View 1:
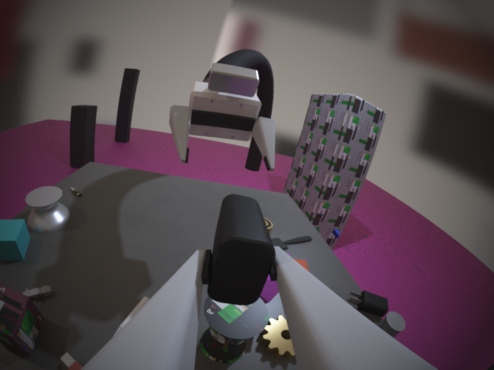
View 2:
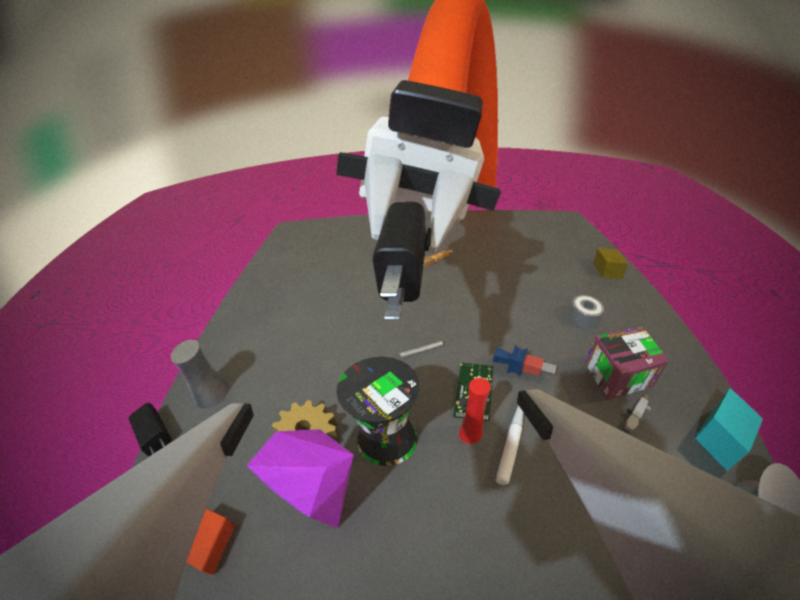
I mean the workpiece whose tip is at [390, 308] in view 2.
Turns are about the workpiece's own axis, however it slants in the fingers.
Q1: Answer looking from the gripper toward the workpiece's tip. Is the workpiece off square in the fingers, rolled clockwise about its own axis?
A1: Yes
